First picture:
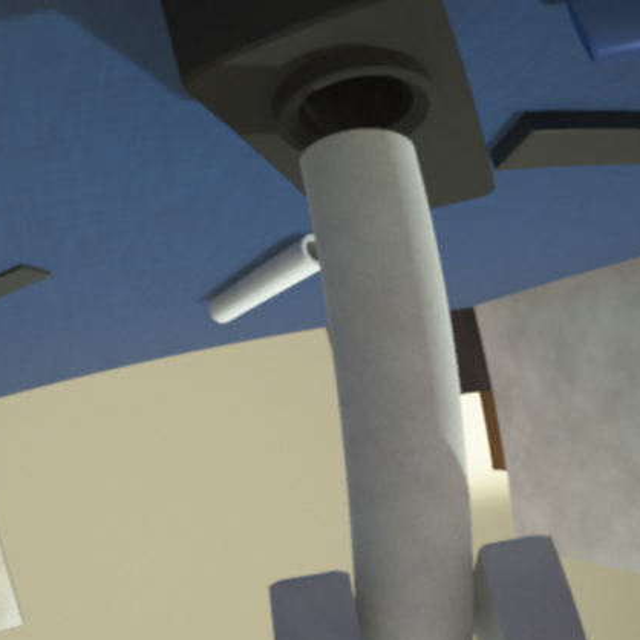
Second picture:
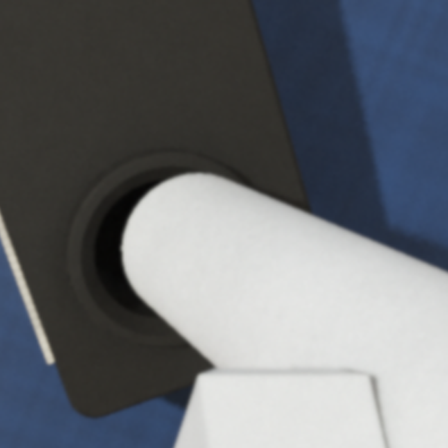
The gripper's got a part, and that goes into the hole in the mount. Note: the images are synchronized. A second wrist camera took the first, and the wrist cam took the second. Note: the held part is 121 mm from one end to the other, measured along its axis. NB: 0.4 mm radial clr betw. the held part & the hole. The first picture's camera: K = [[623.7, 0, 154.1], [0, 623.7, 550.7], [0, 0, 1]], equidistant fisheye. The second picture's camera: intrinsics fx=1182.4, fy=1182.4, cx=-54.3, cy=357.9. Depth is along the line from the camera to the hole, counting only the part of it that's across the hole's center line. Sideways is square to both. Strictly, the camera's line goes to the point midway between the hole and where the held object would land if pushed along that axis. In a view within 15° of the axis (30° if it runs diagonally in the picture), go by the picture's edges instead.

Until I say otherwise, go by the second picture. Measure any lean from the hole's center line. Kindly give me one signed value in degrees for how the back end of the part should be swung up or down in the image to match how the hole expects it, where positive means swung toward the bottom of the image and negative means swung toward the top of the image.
+2.3°
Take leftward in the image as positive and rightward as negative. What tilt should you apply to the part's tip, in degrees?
-3.5°
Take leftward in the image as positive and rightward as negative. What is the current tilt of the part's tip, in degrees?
3.5°
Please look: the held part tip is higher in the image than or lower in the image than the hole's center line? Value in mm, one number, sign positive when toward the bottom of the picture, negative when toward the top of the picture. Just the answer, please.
-2.3
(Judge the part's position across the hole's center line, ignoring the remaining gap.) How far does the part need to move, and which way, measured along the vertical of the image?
2.3 mm toward the bottom
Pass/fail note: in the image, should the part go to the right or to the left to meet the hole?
To the left
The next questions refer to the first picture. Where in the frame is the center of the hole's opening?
(359, 117)
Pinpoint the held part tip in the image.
(357, 157)
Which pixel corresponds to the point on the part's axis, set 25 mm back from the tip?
(386, 308)
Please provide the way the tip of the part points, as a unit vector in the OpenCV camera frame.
[-0.11, -0.99, -0.11]
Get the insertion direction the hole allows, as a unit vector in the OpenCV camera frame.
[-0.16, -0.99, -0.06]
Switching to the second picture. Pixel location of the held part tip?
(193, 246)
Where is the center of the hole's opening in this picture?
(167, 253)
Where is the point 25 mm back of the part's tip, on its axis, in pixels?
(264, 291)
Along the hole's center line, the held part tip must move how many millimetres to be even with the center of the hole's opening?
6.0 mm
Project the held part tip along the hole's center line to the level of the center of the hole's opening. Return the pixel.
(183, 235)
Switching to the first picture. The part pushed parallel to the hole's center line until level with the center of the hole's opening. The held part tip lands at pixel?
(347, 126)
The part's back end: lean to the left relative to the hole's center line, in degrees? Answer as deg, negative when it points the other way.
4.0
